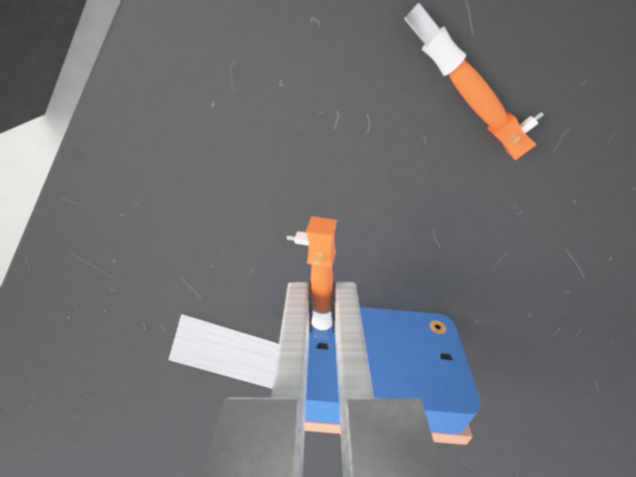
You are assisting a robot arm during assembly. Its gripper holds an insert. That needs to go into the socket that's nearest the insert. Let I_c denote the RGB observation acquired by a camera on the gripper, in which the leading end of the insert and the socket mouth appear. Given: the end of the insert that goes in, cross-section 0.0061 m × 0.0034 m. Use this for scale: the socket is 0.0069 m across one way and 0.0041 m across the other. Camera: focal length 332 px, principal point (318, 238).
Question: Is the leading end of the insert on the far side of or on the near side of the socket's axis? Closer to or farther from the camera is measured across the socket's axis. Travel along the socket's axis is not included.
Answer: near side

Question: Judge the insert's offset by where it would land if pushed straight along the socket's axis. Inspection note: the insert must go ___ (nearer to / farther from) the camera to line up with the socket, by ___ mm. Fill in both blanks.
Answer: Farther from, 10 mm

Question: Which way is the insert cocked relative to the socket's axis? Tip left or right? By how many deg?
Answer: right, 3°

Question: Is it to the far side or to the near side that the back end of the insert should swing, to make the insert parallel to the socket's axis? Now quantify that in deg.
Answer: far side, 7°

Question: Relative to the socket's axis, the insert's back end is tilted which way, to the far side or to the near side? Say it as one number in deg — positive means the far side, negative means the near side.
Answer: -7
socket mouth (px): (322, 345)
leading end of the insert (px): (322, 336)
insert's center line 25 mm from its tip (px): (322, 305)
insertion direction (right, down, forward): [-0.06, 0.79, 0.60]

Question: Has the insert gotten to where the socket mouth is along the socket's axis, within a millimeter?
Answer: no
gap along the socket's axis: 22 mm
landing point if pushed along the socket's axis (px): (319, 362)
